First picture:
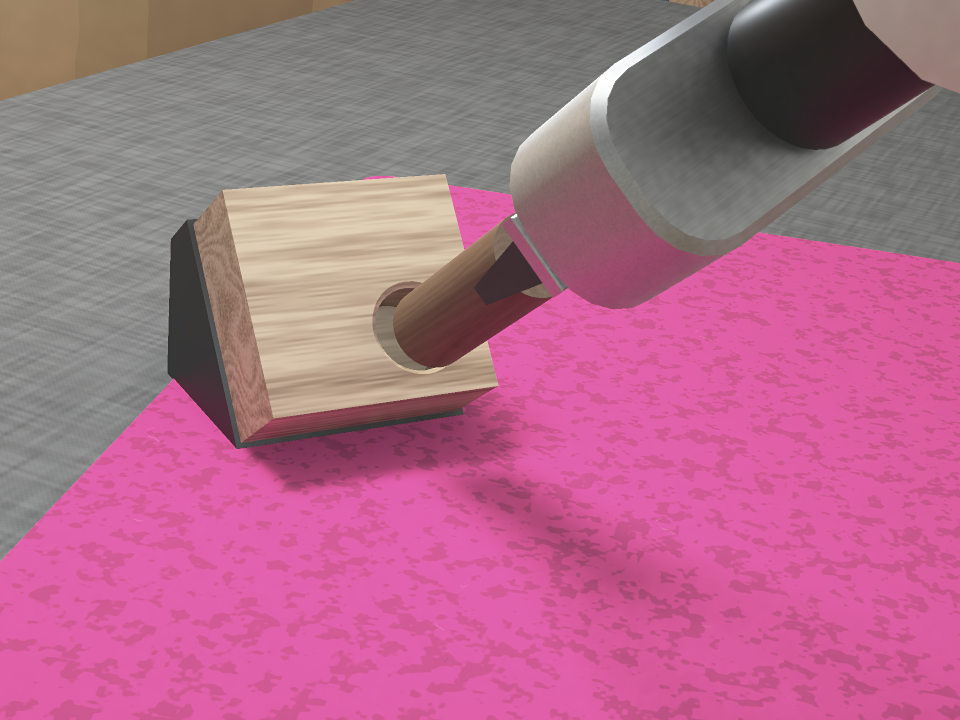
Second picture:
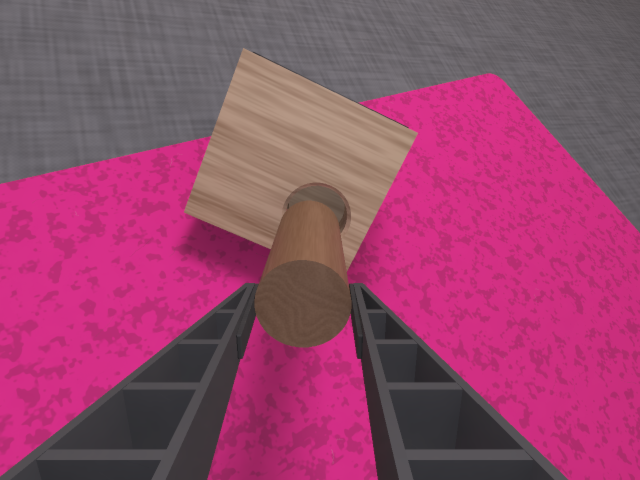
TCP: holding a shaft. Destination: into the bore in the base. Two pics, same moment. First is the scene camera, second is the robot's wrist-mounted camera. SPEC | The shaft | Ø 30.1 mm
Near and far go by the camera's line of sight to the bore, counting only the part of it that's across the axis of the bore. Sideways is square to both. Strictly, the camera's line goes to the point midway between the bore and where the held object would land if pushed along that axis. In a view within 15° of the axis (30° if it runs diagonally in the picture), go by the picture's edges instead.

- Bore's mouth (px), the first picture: (417, 327)
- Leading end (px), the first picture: (430, 328)
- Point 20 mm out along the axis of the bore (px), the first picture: (440, 310)
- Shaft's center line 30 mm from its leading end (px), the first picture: (466, 302)
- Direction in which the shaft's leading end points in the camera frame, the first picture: [-0.44, 0.28, 0.85]
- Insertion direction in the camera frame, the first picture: [-0.44, 0.28, 0.85]
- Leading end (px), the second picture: (309, 230)
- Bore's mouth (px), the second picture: (316, 217)
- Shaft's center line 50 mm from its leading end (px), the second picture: (306, 267)
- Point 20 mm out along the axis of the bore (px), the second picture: (316, 227)
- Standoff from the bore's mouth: 13 mm
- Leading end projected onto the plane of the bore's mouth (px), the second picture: (310, 223)
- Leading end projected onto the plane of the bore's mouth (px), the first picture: (415, 339)
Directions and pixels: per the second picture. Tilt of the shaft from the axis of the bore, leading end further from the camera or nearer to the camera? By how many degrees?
0°
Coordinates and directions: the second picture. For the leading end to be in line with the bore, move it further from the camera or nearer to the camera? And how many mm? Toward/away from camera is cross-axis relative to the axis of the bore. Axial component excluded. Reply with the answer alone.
Nearer, 3 mm
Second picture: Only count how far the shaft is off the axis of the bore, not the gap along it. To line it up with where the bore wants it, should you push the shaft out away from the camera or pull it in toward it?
Pull in
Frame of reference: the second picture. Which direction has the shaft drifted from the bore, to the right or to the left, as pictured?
It has drifted to the left.
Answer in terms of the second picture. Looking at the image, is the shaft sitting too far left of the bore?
Yes
